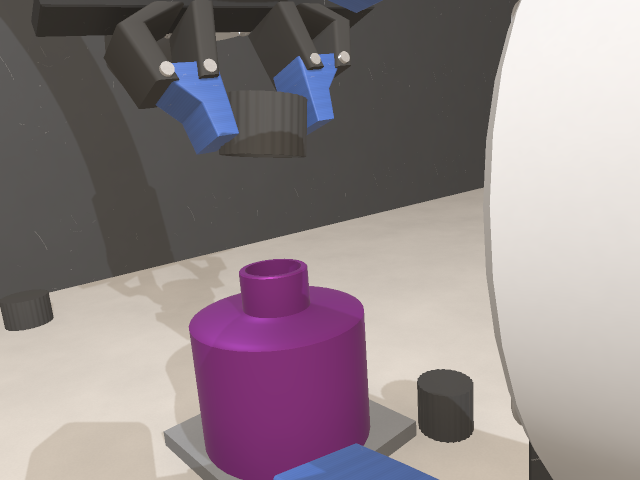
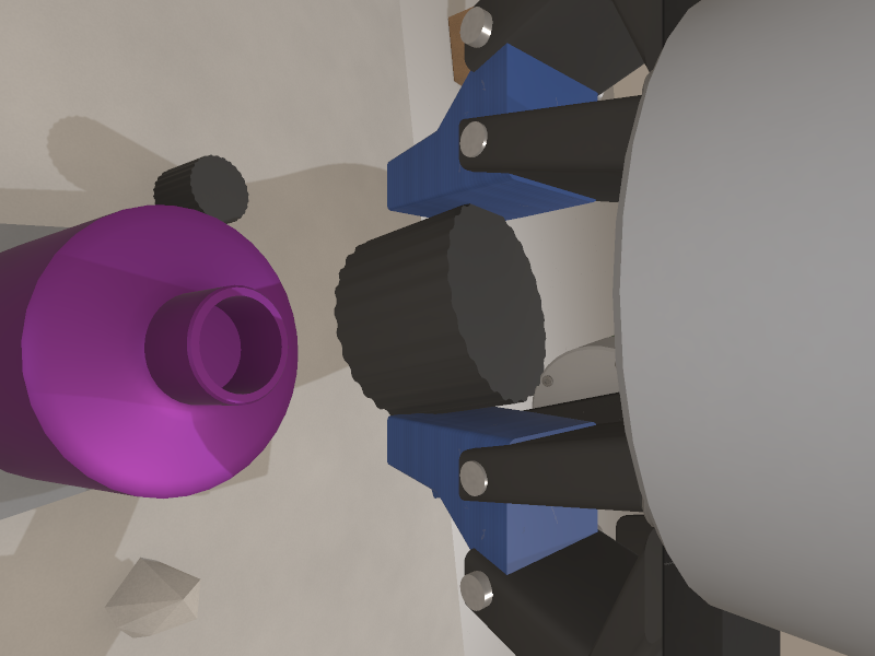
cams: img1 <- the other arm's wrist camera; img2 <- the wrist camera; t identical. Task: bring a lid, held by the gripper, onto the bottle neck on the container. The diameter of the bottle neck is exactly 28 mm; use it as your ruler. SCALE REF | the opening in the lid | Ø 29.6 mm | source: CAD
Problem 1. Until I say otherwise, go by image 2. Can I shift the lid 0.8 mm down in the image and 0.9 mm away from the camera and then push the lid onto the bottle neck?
Not yet. Swing the lid's tail end 8 degrees down in the image, pivoting on its leading end. Then make that move, and slide it straight on.
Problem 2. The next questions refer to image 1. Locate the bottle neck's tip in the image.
(273, 267)
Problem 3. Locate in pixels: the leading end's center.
(263, 155)
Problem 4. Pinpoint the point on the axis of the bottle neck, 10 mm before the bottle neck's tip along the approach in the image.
(270, 243)
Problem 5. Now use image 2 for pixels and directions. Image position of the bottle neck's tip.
(243, 344)
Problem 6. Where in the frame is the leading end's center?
(398, 327)
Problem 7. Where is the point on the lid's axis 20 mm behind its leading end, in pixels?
(492, 303)
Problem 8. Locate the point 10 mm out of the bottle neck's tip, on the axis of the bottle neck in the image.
(273, 342)
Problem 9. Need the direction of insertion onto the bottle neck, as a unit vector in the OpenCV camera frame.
[-0.85, 0.07, 0.52]
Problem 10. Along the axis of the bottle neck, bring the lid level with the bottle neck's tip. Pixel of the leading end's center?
(240, 341)
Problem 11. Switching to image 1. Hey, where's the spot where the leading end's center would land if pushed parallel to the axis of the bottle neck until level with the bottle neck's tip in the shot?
(273, 266)
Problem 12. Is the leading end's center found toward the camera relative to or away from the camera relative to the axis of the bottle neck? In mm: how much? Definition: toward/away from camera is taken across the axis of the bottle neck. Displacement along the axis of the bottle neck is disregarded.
Away, 1.2 mm
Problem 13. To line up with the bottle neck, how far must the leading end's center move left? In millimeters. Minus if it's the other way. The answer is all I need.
0.2
